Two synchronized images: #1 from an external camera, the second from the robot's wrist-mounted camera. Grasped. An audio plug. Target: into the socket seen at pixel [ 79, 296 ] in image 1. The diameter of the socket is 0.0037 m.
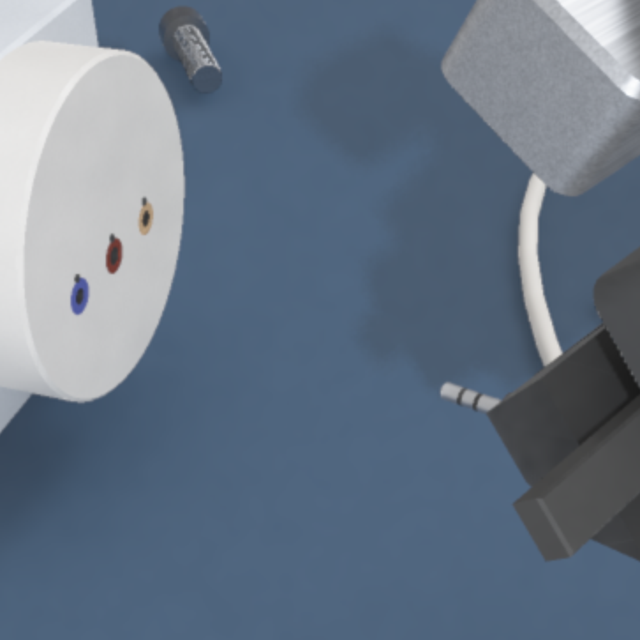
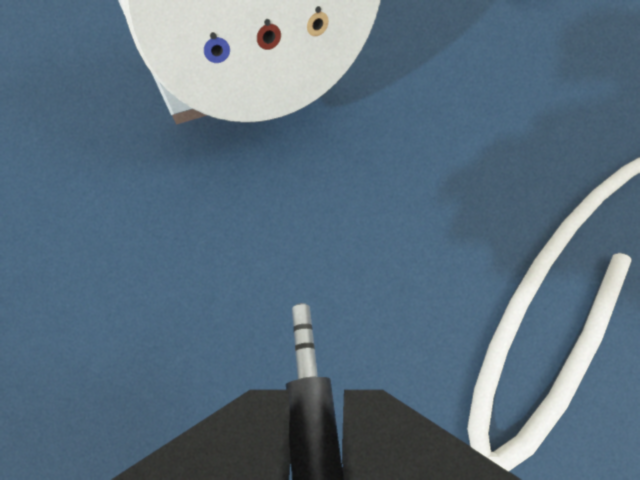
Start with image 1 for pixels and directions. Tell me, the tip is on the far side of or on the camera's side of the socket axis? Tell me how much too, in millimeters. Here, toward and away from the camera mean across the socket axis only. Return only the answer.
5.4 mm to the camera's side
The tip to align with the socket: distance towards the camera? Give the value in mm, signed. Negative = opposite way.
-5.4
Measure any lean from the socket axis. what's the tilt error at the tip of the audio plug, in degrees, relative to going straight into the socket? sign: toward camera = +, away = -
-16°
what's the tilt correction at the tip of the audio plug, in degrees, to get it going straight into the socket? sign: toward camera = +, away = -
+16°
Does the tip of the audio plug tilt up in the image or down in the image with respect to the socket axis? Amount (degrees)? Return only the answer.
7 degrees up
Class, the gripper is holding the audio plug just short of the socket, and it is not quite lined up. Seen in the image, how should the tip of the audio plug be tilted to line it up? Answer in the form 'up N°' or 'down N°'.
down 7°
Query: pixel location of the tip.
(443, 390)
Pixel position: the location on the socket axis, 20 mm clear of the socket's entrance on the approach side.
(164, 311)
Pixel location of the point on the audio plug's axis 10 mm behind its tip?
(487, 405)
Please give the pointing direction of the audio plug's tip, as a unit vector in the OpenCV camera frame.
[-0.80, -0.30, 0.52]
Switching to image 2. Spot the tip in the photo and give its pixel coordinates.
(300, 305)
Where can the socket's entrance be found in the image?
(217, 50)
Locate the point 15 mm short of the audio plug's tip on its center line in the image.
(308, 388)
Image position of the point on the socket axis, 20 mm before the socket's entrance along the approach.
(237, 91)
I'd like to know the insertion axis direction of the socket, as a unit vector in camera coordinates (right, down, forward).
[-0.41, -0.80, 0.45]
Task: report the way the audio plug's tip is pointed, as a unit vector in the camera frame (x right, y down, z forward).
[-0.12, -0.83, 0.55]
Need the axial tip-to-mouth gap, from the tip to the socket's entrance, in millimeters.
83.0
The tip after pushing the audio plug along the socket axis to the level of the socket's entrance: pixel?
(193, 59)
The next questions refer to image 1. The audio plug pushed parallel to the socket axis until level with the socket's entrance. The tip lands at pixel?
(63, 319)
